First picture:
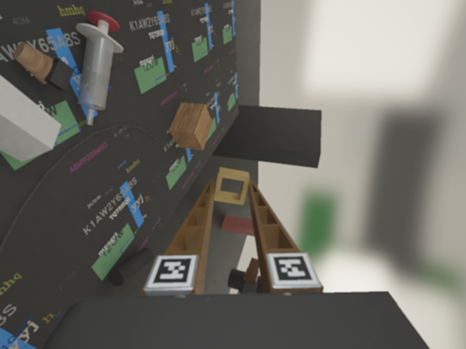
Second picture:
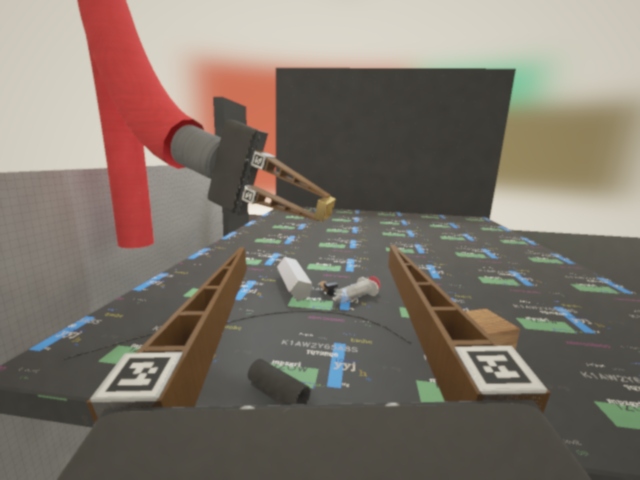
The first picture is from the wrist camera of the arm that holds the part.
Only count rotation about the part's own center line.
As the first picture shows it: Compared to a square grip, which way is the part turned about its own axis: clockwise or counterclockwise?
Clockwise

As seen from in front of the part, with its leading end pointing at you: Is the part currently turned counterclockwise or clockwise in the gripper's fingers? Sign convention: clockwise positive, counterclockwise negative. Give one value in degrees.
-11
